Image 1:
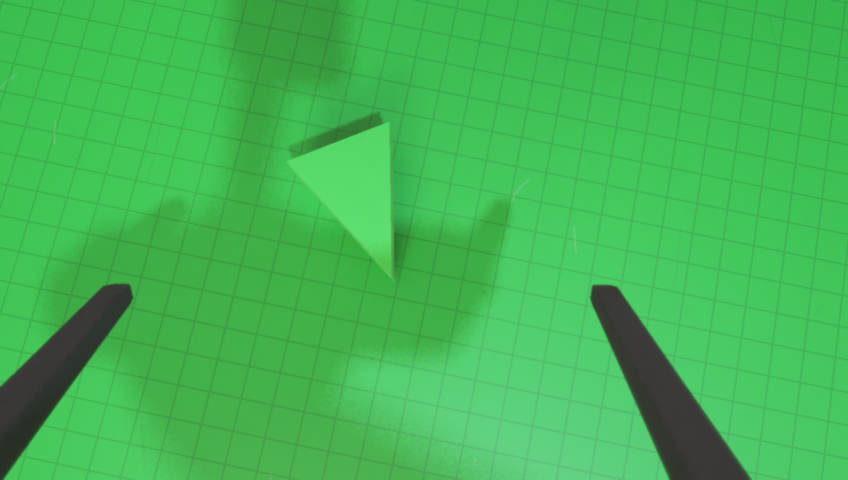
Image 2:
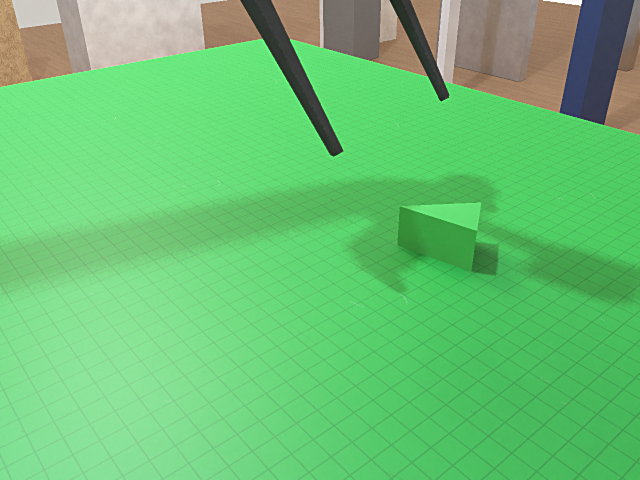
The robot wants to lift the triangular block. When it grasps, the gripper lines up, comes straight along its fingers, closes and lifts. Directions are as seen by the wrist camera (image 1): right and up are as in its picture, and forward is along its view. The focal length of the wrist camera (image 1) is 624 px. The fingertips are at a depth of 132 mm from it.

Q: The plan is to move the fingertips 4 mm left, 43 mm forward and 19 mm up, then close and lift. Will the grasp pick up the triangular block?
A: No

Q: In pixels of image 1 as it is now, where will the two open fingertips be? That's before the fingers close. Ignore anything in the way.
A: (189, 209) and (536, 210)

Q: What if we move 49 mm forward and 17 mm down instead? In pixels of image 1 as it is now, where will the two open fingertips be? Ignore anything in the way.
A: (211, 337) and (545, 337)

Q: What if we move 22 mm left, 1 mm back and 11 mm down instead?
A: (25, 346) and (490, 346)
